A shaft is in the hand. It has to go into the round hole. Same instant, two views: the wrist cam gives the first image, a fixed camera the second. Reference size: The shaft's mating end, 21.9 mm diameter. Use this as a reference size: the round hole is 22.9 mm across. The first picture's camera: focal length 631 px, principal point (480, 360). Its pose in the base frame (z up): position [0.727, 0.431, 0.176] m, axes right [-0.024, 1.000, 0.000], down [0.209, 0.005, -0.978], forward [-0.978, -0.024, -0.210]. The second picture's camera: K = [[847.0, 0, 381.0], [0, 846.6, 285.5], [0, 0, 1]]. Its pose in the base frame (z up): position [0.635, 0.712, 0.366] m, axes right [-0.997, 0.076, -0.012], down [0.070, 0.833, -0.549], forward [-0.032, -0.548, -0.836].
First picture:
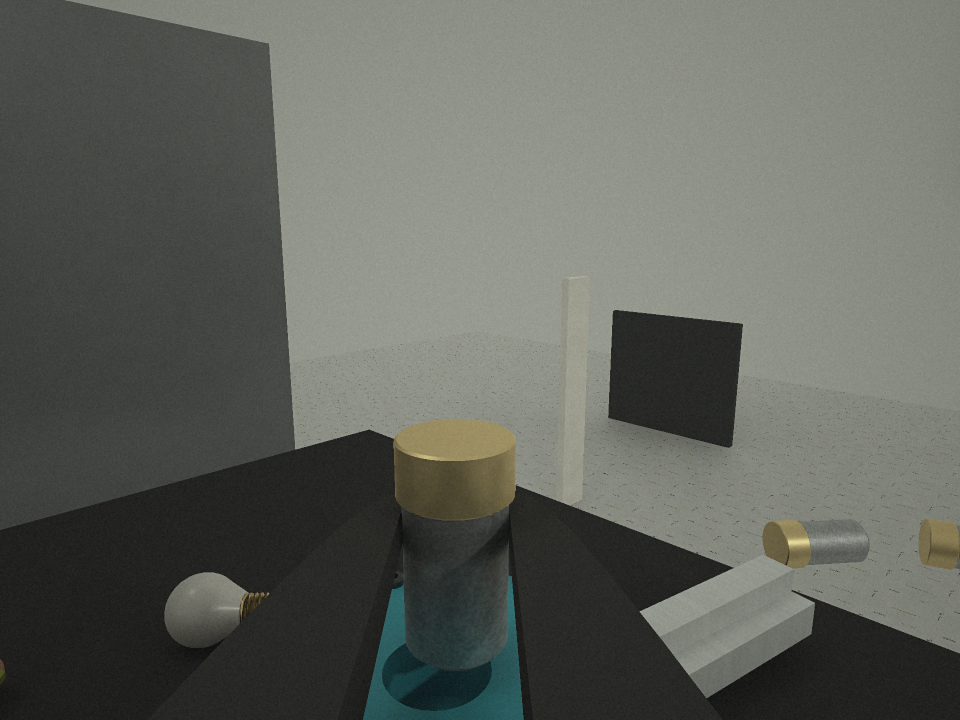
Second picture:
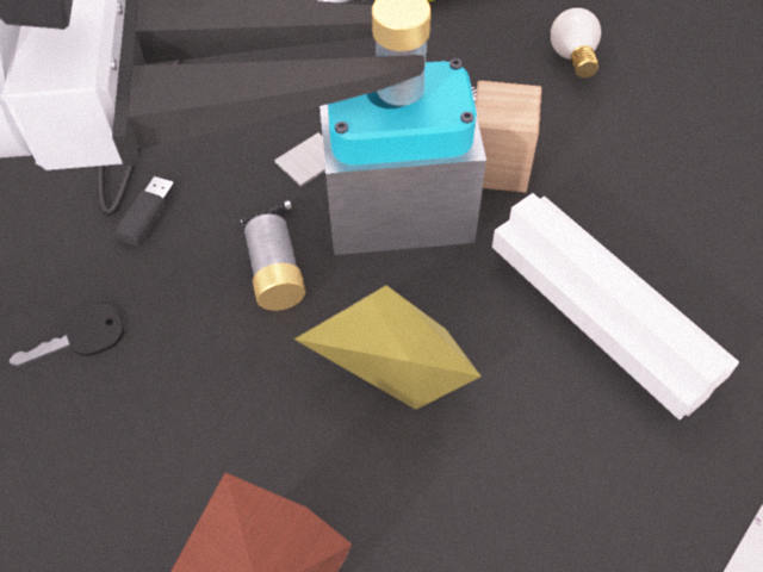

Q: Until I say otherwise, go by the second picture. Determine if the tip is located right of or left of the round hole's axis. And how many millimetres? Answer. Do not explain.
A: 4.7 mm right
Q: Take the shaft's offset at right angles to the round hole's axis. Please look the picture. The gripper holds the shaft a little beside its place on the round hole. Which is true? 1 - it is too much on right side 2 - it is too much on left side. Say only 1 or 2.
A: 1
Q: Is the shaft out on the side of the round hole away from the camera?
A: No
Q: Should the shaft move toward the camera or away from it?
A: away
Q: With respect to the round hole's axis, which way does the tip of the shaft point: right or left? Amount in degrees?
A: 0°
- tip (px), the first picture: (456, 642)
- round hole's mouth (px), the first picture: (437, 669)
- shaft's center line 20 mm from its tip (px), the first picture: (456, 557)
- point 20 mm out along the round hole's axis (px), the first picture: (435, 583)
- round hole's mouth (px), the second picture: (390, 91)
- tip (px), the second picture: (400, 91)
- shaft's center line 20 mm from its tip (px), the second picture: (400, 58)
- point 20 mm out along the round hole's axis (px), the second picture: (390, 58)
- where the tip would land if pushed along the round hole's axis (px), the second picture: (400, 96)
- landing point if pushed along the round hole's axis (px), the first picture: (456, 656)
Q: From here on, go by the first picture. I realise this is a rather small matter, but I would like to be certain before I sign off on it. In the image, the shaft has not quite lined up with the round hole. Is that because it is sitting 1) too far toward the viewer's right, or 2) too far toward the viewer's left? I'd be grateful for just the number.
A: 1
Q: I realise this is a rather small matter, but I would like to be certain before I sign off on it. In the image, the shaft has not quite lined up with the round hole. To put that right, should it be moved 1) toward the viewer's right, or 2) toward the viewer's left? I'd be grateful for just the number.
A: 2
